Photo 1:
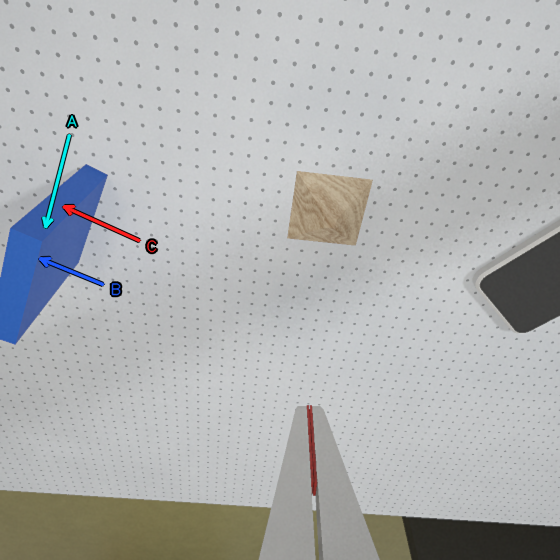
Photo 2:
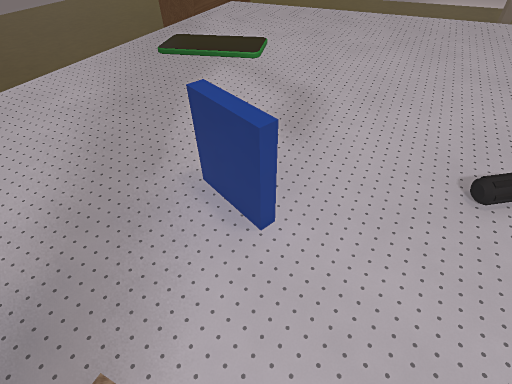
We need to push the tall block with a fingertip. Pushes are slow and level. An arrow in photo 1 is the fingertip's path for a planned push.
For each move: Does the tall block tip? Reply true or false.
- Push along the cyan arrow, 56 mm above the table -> false
